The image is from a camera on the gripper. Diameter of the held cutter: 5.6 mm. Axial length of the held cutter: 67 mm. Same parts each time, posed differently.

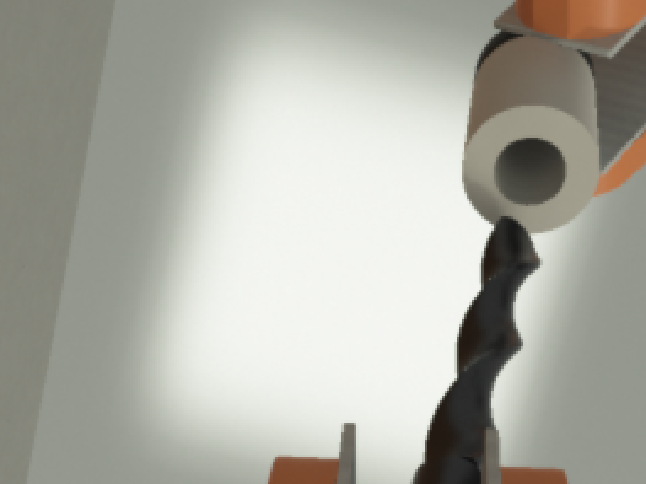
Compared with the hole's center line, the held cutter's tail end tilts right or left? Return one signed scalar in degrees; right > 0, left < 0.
-6
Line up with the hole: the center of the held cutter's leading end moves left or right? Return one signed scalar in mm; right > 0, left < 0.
0.9

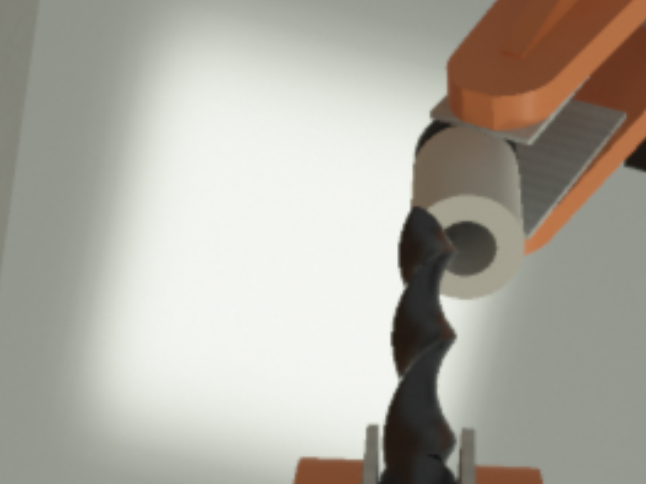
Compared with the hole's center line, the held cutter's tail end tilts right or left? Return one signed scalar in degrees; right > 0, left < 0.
0
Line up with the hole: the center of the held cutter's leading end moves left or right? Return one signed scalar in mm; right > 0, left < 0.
3.8

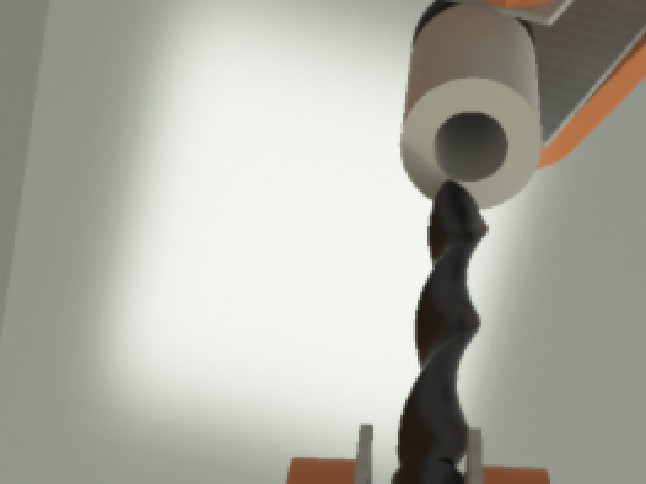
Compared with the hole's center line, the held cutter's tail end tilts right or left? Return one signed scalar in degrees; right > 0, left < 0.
-2
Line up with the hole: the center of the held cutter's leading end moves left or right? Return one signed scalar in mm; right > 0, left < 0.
0.7
